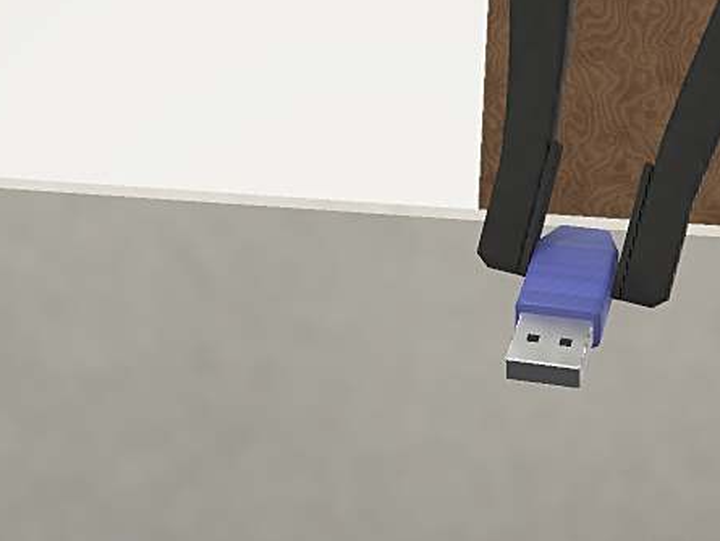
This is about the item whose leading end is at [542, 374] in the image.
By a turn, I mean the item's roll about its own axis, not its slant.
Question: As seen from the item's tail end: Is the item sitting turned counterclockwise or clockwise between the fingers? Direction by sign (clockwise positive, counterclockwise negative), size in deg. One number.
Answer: 7

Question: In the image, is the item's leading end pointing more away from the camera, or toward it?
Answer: Toward

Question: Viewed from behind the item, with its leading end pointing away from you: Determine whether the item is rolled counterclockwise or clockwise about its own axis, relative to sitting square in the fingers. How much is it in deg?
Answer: 7° clockwise

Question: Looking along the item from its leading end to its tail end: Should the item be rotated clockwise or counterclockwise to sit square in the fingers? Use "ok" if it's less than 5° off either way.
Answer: Clockwise
